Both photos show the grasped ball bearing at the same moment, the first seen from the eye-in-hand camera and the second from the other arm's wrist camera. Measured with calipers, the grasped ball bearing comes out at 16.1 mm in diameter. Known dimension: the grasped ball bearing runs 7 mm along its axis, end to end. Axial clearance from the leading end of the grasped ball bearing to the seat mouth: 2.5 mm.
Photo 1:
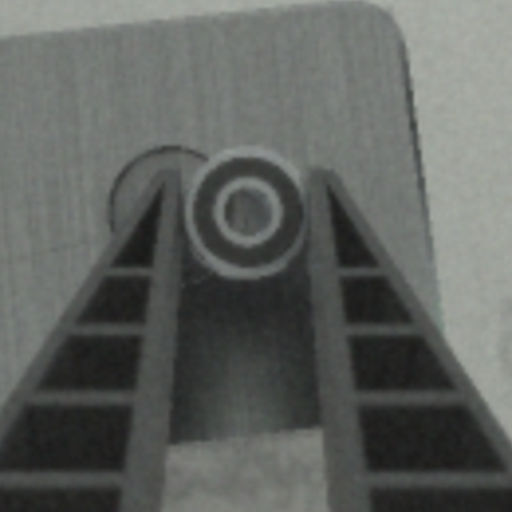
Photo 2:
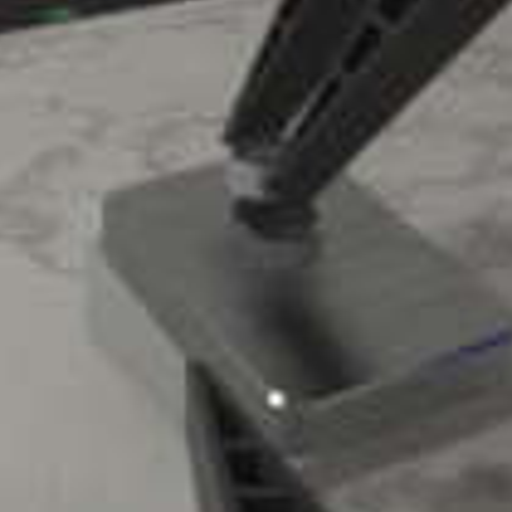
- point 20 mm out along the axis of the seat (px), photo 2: x=289, y=132
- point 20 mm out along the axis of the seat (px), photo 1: x=162, y=199
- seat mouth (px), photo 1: x=171, y=209

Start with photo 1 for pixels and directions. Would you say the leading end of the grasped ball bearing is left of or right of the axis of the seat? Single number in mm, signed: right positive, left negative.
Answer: 9.3

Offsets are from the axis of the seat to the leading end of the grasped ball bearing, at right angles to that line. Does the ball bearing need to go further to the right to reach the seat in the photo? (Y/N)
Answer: N
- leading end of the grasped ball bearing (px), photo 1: x=242, y=215
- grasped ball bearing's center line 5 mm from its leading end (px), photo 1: x=246, y=212
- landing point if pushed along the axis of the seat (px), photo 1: x=242, y=216
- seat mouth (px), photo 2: x=278, y=214

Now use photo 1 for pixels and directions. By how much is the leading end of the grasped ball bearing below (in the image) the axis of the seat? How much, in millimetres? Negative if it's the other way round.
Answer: 0.9

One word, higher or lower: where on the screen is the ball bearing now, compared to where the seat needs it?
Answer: lower
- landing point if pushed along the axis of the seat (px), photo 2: x=262, y=190
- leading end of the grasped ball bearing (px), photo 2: x=263, y=181
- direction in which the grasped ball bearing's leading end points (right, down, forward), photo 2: [0.04, 0.84, 0.53]
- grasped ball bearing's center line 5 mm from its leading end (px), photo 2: x=264, y=160

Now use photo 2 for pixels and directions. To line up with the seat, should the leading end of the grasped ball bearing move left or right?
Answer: right

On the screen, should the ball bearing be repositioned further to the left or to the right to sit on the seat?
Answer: It should be repositioned further to the right.
